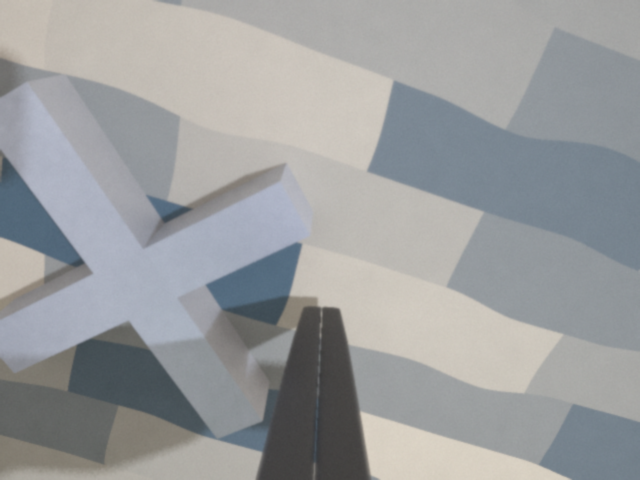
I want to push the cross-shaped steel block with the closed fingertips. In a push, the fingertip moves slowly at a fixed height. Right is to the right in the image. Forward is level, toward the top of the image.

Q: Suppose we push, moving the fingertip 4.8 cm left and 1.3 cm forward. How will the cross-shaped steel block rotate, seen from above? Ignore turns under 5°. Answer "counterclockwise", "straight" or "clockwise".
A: straight

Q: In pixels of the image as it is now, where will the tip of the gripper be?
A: (145, 270)

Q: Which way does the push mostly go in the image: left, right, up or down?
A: left

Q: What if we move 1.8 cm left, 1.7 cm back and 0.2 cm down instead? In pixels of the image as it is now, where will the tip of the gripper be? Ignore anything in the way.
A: (261, 359)
